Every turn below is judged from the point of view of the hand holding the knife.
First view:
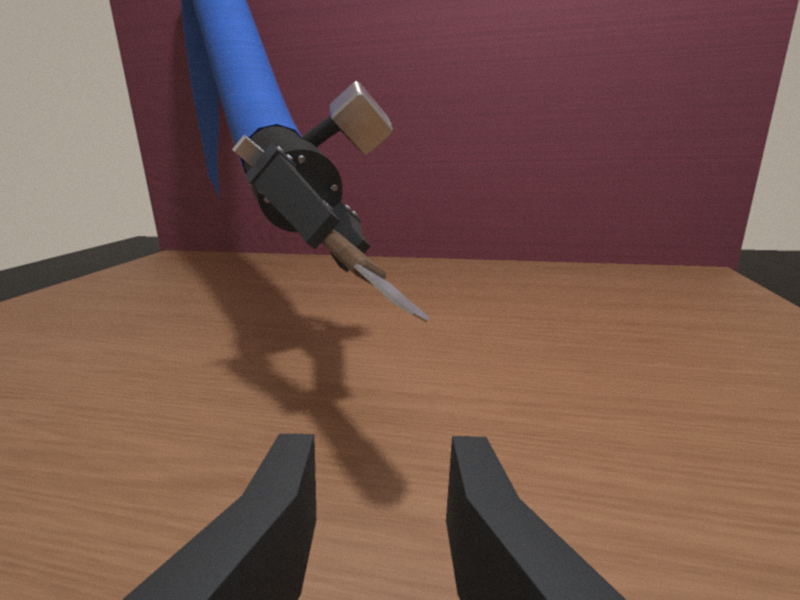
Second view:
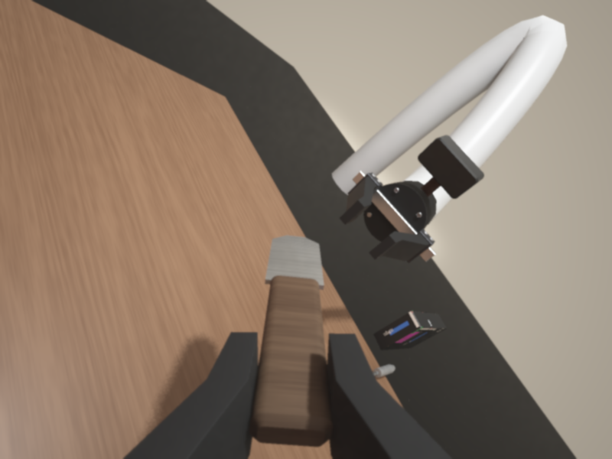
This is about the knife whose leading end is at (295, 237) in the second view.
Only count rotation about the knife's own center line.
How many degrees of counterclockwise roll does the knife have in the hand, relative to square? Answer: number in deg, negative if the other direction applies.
-6
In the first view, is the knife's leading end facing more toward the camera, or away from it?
toward
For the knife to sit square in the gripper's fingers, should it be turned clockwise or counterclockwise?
counterclockwise
